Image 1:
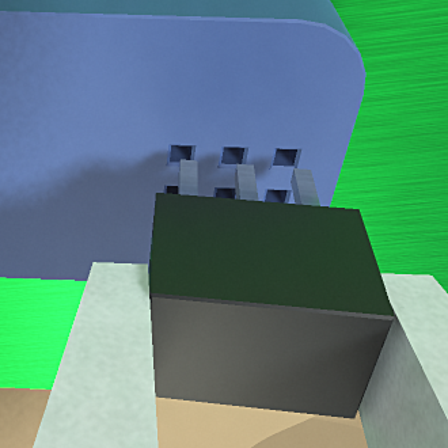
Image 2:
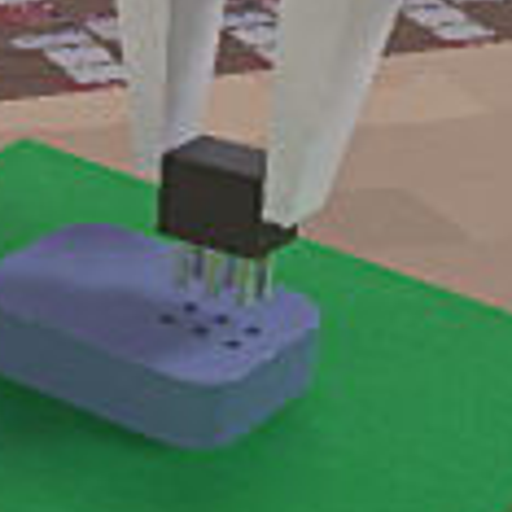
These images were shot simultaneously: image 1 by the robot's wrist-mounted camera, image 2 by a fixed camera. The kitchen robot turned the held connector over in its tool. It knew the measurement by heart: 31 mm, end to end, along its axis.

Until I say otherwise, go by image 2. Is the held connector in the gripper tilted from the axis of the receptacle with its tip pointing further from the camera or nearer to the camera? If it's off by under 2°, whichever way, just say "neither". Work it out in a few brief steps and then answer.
If it were straight, the held connector would be seen about 63° from end-on
It's seen about 68° from end-on
Its tail end leans 68 - 63 = 5° further from the camera, so its tip points nearer to the camera
Final answer: nearer

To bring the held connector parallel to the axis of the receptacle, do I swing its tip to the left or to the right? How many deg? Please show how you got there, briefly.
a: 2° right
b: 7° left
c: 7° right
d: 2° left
Tip at [221, 292]
30 mm back along its center line: [232, 161]
If it were straight, that would be at [237, 166]
The difference has a component of 6.3 px to the left
At about 4.74 px/mm, that's 6.3 / 4.74 = 1.3 mm
Its tail end leans asin(1.3 / 30) = 2° that way, so its tip points to the right
Final answer: d

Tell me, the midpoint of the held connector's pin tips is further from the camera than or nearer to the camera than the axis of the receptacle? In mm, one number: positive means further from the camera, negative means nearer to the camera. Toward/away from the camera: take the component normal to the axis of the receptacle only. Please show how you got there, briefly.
Image 2: tip at [221, 292], receptacle at [210, 324]
Image 1: tip at [239, 193], receptacle at [229, 178]
Let g be the gap along the axis, d the offset away from image 2's camera, and s the offset to the right in image 2
s ≈ 1.5 mm
In image 2 it looks 7.2 mm out along the axis: 0.89 g + 0.46 d = 7.2
In image 1 it looks 2.5 mm out along the axis: 0.63 g - 0.76 d - 0.16 s = 2.5
Solving: g = 7.0 mm, d = 2.2 mm
Final answer: 2.2

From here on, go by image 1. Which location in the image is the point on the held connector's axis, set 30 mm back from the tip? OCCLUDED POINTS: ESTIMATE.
[256, 352]

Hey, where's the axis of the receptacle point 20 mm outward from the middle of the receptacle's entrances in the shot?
[247, 269]

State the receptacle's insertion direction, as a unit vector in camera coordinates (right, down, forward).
[0.05, -0.62, 0.79]

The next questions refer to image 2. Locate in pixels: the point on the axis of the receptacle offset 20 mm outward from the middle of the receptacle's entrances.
[220, 241]

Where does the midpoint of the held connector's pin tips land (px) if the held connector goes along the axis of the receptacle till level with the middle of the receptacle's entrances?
[218, 320]

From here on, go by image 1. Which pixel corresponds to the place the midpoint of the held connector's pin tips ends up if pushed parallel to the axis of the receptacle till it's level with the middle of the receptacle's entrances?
[233, 164]

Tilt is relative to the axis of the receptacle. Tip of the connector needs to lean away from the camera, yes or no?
No

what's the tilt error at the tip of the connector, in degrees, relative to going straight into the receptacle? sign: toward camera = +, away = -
-4°
